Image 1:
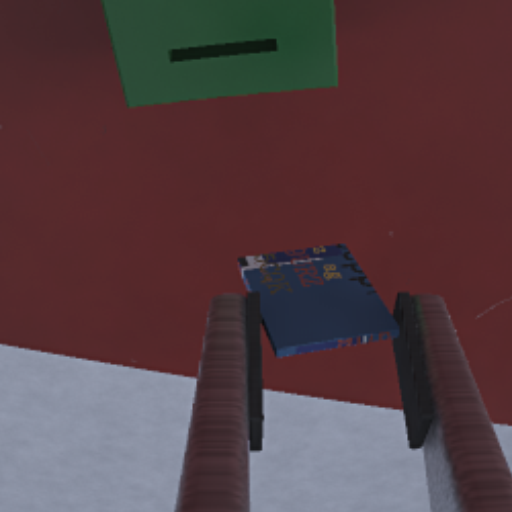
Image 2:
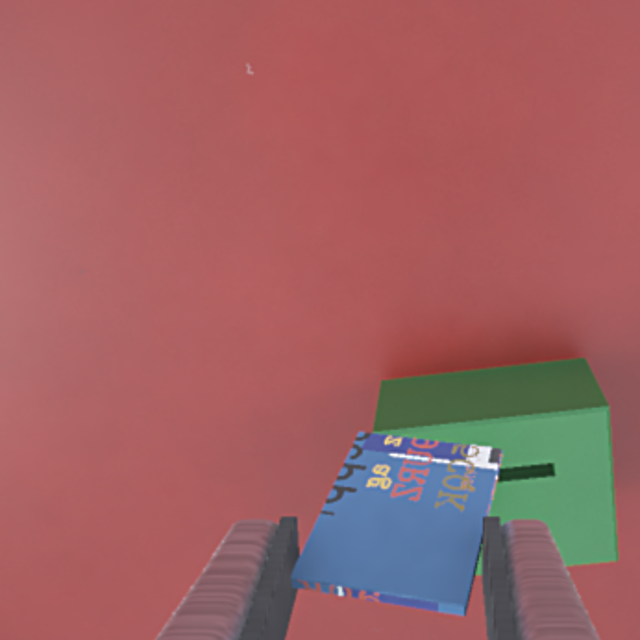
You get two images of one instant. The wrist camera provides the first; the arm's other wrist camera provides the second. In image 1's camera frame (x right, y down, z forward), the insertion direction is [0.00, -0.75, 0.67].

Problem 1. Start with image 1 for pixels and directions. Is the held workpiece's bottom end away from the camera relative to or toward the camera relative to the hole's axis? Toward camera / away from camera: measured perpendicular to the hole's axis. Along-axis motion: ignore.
Away

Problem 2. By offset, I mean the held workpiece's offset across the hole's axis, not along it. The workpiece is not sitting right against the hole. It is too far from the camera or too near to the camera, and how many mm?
Too far from the camera, by 28.4 mm.

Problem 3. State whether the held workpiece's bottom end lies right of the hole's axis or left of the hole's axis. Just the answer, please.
Right

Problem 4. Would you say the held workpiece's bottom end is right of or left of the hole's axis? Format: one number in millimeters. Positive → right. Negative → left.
13.6

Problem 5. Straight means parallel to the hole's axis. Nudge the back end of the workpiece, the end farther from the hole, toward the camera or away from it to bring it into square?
Away from it

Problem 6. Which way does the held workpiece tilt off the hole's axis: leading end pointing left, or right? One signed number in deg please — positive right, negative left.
-13.1

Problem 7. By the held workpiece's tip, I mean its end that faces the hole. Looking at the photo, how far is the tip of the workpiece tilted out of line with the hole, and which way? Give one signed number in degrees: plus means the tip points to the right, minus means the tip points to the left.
-13.1°

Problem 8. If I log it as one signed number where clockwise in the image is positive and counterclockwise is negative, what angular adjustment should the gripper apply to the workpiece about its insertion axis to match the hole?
-6.9°

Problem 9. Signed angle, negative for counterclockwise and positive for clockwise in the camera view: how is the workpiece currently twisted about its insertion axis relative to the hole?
6.9°
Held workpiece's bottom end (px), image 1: (291, 254)
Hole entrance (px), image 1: (222, 50)
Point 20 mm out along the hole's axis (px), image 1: (221, 95)
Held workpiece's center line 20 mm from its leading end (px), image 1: (319, 306)
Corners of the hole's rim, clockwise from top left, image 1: (167, 50), (276, 38), (277, 51), (170, 62)
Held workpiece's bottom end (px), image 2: (429, 444)
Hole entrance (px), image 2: (498, 475)
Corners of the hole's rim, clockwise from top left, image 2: (441, 474), (554, 462), (556, 476), (442, 488)
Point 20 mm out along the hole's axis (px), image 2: (506, 525)
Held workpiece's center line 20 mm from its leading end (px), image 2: (399, 531)
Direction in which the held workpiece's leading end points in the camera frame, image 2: [0.22, -0.50, 0.84]
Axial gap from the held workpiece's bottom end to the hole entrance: 39.7 mm
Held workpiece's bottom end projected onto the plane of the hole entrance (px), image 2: (430, 359)
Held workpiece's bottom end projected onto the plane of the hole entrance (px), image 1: (282, 145)

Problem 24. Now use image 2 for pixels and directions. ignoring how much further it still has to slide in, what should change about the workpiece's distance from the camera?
make it farther

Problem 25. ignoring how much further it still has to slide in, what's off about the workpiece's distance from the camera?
it's too close

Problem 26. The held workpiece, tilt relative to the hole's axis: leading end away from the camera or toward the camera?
Toward
